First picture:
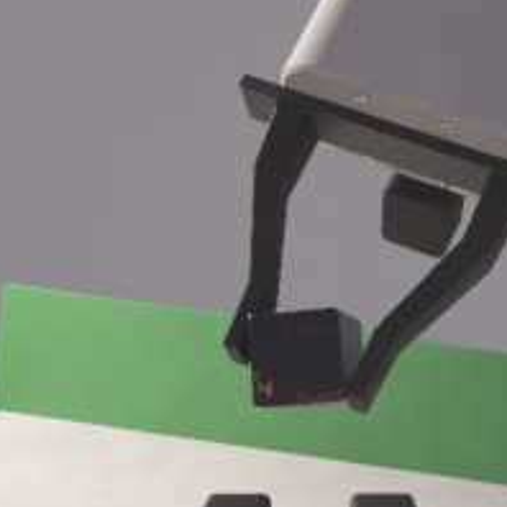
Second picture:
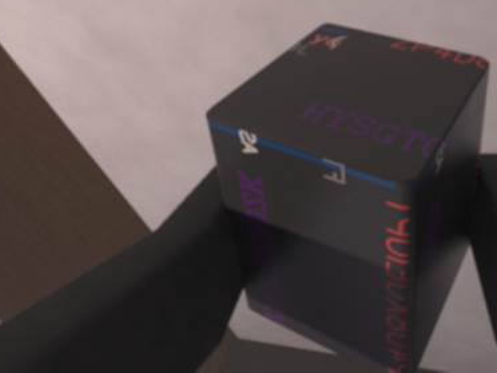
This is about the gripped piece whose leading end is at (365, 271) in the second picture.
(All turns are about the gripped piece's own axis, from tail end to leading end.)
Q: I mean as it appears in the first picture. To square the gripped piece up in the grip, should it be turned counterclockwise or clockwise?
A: clockwise
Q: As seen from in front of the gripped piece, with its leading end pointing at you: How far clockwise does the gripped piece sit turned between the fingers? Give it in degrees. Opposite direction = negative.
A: -26
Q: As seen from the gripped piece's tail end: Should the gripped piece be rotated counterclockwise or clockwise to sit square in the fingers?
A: counterclockwise
